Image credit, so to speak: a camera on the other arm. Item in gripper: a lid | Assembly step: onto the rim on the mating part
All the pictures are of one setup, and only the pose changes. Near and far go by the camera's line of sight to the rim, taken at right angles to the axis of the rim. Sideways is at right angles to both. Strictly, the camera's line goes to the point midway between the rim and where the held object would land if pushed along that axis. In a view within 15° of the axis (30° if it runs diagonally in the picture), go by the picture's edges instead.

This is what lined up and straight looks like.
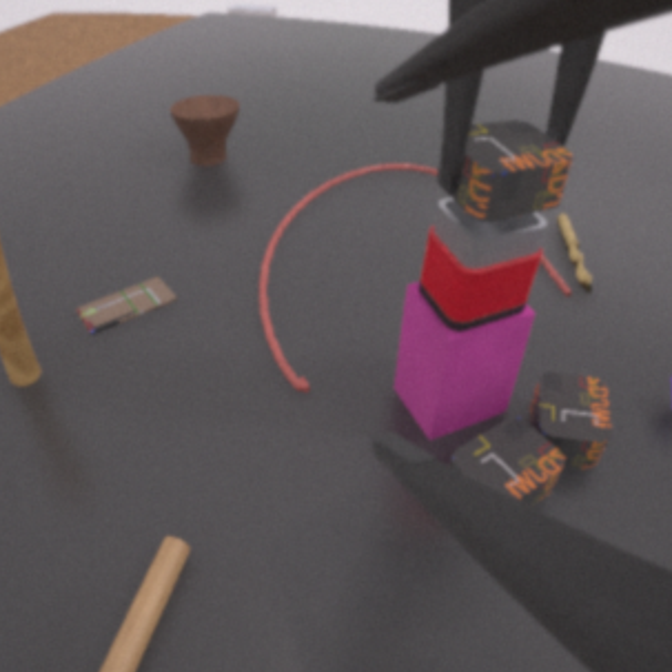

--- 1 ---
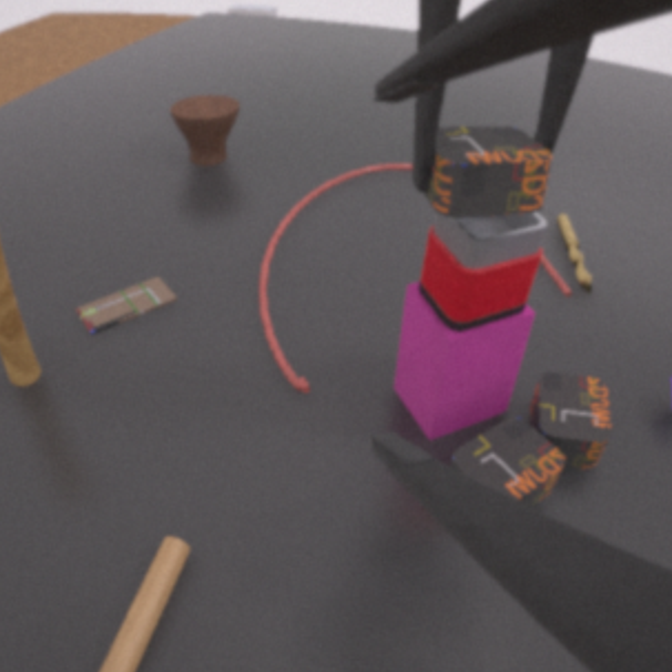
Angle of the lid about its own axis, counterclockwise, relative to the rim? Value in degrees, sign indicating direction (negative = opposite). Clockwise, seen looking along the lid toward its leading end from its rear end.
-13
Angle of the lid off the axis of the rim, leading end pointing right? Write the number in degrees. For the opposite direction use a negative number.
4
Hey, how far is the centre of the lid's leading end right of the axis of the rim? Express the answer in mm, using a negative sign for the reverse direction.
-7.5
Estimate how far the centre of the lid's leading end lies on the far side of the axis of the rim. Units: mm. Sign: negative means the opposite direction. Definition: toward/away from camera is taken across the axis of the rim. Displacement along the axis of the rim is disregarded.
-8.3
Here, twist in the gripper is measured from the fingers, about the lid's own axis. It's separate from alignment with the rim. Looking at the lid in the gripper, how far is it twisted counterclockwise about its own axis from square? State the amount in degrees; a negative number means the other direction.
-3
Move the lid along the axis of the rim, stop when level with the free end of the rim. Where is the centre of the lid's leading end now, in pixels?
(473, 219)
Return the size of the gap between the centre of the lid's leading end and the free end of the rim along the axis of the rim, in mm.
12.2 mm

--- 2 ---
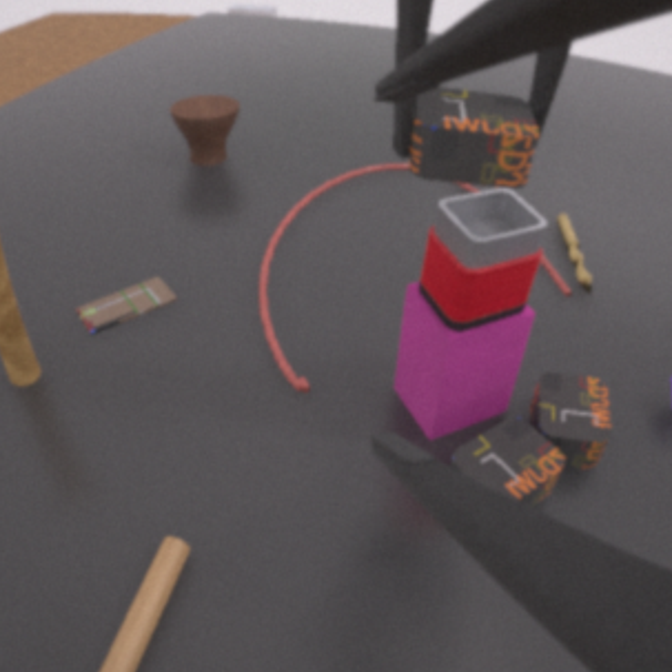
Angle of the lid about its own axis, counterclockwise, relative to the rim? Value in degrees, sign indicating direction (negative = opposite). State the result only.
-30
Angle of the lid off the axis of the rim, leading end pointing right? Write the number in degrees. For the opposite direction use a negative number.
1
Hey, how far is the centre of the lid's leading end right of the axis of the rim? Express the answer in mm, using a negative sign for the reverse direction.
-14.9
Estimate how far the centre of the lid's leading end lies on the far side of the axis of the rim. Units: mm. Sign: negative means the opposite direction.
-6.9
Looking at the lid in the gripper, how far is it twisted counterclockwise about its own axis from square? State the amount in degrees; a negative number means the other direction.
-22
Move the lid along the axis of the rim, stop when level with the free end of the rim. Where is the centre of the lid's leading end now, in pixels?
(456, 213)
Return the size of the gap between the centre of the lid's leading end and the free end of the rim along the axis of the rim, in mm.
25.2 mm

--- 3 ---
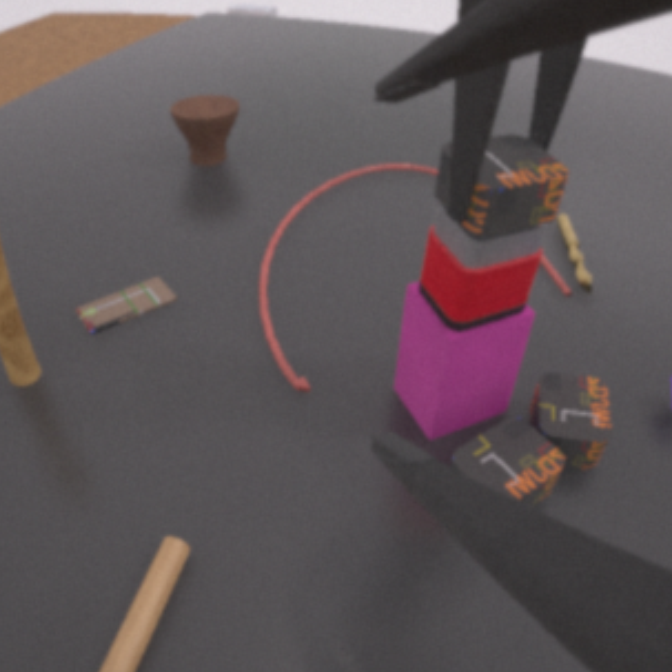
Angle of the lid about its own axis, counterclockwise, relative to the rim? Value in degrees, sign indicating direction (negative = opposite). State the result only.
0
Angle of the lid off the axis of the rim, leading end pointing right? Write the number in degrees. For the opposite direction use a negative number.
0
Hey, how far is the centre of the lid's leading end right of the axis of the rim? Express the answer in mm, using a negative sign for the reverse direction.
0.1
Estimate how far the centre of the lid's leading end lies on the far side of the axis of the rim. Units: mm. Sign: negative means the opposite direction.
-0.1
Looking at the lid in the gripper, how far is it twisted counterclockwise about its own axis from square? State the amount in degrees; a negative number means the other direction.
-21
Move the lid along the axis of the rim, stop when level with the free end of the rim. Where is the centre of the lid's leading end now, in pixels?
(493, 213)
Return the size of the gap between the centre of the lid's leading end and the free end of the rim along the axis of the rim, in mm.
4.1 mm

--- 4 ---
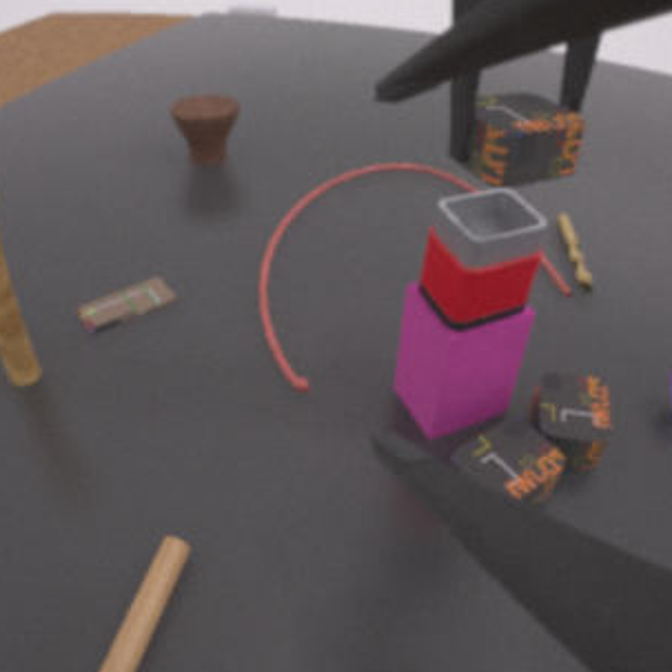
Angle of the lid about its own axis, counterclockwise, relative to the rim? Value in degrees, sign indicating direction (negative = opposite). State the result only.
2
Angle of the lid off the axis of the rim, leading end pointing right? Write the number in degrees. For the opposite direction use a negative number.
3
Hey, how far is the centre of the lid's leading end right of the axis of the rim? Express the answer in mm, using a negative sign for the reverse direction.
2.6
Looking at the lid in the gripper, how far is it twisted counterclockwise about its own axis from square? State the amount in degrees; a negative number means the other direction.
4
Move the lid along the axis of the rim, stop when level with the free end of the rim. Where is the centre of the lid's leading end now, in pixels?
(499, 214)
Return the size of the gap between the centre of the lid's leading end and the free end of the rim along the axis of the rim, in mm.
25.0 mm

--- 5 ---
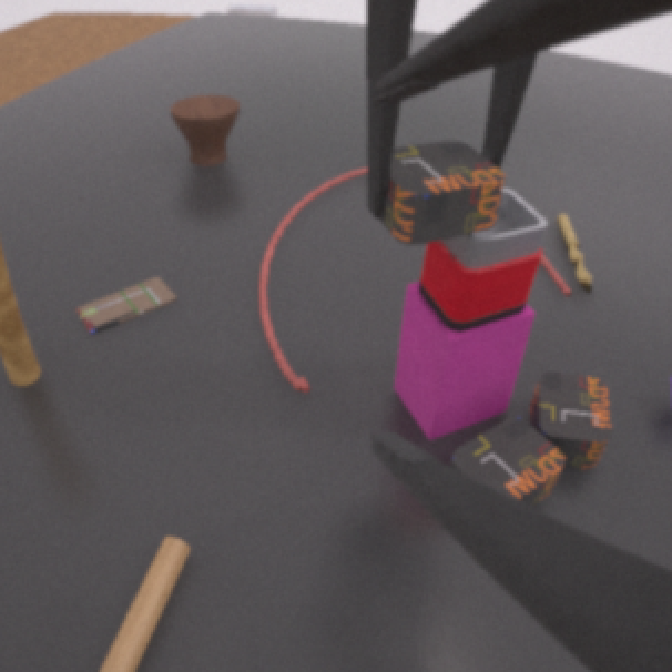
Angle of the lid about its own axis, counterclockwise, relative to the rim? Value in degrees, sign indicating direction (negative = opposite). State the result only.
0
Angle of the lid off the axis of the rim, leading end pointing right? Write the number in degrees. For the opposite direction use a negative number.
1
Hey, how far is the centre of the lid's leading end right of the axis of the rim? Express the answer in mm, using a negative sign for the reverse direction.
-24.9
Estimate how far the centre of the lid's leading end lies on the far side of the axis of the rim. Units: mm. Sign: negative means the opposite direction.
-12.7
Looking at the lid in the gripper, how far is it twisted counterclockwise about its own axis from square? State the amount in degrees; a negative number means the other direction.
0
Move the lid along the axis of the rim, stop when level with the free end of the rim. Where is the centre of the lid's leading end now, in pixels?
(430, 216)
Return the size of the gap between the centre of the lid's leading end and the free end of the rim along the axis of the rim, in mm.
1.8 mm

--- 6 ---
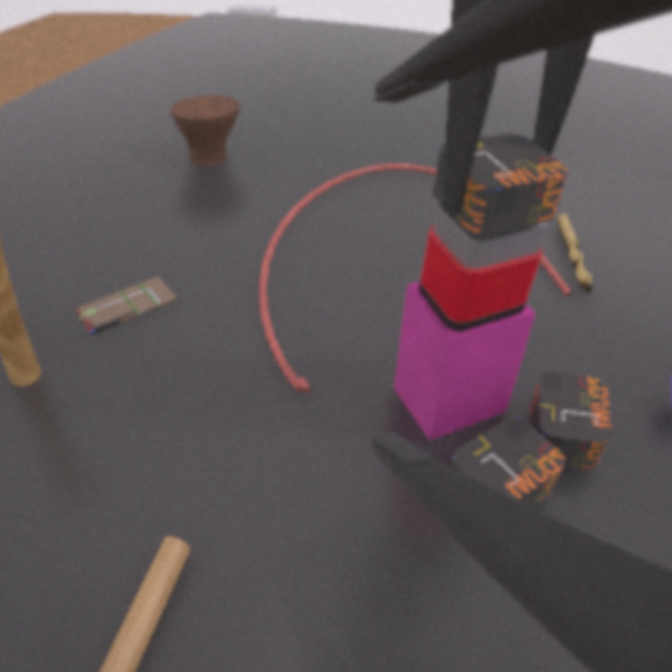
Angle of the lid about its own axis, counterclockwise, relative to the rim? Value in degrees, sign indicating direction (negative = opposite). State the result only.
0
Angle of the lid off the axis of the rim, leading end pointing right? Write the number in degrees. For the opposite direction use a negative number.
0
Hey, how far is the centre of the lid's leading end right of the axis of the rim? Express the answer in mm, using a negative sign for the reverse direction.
-0.5
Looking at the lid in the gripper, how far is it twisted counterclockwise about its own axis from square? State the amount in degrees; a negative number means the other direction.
-13
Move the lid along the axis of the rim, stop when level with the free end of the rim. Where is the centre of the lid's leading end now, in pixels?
(492, 212)
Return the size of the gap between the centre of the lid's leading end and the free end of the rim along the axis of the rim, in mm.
4.3 mm

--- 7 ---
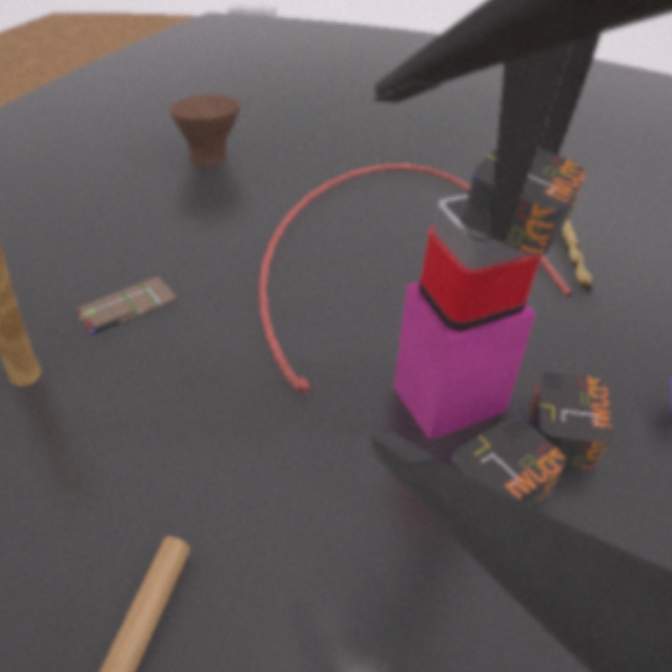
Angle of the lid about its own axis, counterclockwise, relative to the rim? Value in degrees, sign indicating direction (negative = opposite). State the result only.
32
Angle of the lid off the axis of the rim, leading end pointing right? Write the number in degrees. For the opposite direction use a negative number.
-3
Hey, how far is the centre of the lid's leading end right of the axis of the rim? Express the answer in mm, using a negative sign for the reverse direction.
10.6
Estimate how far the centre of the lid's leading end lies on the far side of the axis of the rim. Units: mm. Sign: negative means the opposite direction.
-3.8
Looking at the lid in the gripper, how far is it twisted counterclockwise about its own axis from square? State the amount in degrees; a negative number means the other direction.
0
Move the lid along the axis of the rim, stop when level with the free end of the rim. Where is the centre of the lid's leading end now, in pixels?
(516, 224)
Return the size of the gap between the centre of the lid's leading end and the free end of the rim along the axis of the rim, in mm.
3.8 mm
